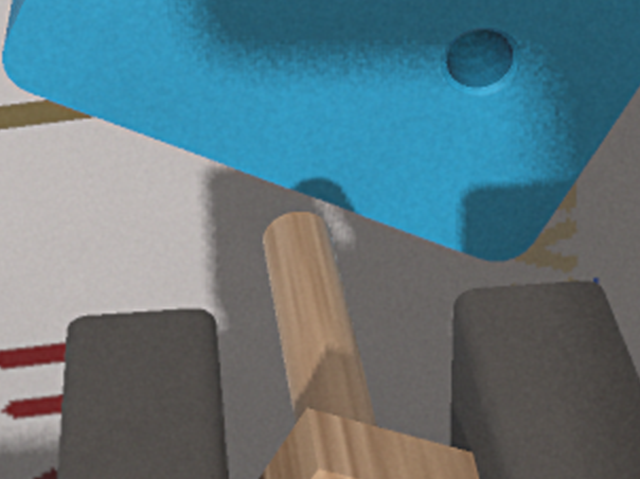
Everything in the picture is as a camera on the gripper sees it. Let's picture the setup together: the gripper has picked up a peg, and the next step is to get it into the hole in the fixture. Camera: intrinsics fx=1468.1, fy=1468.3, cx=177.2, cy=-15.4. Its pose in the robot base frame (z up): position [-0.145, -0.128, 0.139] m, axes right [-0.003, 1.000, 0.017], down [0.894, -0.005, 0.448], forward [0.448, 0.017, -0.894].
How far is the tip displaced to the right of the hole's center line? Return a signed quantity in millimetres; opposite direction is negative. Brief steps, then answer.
Tip at (296, 234), hole at (481, 62)
Gap along the axis ≈ 13.3 mm
Pushed straight in, it lands at (283, 151)
Its miss has a component of 213.8 px to the left
Scale that way ≈ 10.58 px/mm
Offset = 213.8 / 10.58 = 20.2 mm
Answer: -20.2
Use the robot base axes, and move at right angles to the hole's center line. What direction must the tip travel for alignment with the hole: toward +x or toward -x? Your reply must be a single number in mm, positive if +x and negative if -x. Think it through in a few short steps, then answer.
Move to the right ≈ 20.2 mm, along [-0.28, 0.96, 0.00]
Move away from the viewer ≈ -4.2 mm, along [0.96, 0.28, 0.00]
x: 20.2 × -0.28 + -4.2 × 0.96 = -9.7 mm
Answer: -9.7
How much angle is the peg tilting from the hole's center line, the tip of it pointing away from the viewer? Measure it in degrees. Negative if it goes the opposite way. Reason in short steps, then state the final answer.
If it were straight, the peg would be seen about 37° from end-on
It's seen about 42° from end-on
Its tail end leans 42 - 37 = 5° away from the viewer, so its tip points toward the viewer
Answer: -5
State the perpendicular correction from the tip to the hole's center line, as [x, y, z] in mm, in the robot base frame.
[-9.8, 18.2, 0.0]
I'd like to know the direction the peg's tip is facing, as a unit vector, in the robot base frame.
[-0.09, -0.05, -0.99]
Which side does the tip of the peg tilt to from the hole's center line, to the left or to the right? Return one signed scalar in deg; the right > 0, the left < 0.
-2
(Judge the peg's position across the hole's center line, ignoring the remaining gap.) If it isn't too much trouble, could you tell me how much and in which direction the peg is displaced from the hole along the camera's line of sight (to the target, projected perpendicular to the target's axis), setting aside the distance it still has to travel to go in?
4.2 mm away from the camera
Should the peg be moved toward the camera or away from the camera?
toward the camera
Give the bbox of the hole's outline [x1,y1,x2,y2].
[447, 32, 514, 91]
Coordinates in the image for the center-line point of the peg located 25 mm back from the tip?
(343, 459)
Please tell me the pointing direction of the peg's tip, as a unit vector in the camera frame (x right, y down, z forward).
[-0.07, -0.52, 0.85]
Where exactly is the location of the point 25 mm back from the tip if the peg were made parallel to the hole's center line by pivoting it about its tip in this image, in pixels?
(326, 438)
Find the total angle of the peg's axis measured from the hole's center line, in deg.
6°
